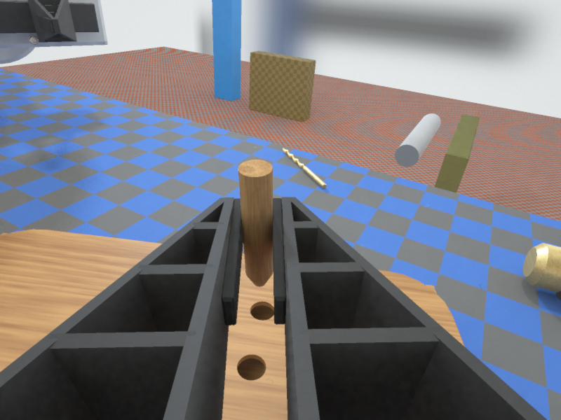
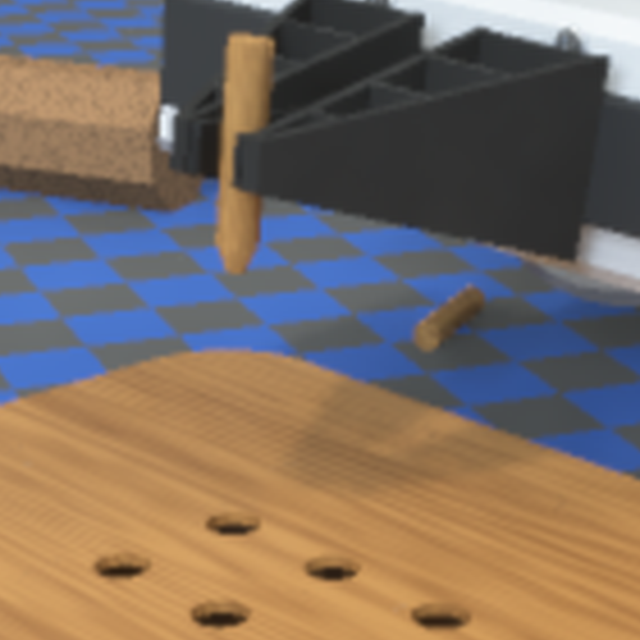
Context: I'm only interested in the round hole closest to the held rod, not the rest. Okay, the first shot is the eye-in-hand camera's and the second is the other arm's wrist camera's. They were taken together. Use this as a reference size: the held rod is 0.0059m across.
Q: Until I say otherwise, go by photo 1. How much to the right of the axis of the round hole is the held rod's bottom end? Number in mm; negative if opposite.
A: +1.0

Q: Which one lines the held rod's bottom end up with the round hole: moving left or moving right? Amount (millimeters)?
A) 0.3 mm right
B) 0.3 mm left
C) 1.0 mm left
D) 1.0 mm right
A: C

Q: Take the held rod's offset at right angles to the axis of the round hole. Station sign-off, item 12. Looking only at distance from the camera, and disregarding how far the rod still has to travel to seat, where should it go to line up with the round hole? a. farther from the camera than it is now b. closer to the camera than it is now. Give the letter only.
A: a

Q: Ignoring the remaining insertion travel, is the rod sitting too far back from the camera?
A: No.

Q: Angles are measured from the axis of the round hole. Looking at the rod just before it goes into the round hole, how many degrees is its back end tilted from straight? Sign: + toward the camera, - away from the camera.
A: +4.9°

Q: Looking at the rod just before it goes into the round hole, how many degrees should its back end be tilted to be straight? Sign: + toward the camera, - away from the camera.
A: -4.9°

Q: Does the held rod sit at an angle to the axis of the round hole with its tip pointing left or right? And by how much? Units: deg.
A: right, 3.6°

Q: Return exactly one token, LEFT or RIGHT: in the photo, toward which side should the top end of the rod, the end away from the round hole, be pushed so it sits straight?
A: RIGHT
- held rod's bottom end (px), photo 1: (259, 282)
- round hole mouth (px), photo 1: (251, 367)
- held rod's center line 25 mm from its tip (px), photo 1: (256, 186)
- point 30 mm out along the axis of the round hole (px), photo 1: (254, 287)
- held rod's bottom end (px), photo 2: (235, 271)
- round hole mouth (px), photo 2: (233, 523)
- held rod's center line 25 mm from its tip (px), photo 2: (249, 70)
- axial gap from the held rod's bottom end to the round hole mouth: 35.0 mm
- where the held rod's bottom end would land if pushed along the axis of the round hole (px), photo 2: (243, 514)
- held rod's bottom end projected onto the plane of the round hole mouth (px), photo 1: (254, 378)
